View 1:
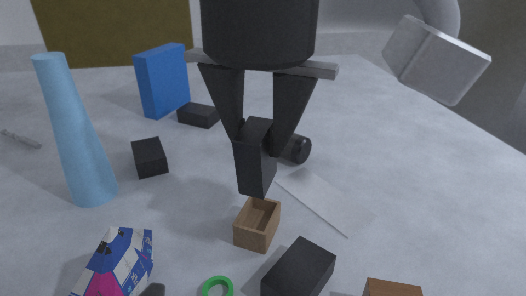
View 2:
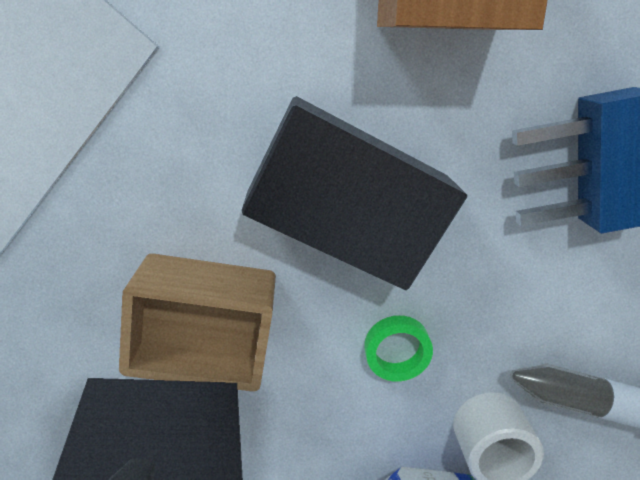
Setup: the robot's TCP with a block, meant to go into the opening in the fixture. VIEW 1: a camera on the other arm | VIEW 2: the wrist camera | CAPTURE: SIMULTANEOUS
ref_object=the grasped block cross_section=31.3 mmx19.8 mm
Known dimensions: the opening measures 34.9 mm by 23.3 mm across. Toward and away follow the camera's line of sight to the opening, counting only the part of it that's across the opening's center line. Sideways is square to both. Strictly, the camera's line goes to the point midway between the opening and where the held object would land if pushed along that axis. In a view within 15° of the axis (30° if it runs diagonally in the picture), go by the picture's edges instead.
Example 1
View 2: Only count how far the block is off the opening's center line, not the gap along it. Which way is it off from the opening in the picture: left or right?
Left
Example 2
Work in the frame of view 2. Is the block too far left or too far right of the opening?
left
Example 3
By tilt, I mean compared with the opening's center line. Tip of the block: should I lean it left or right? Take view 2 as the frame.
Right.
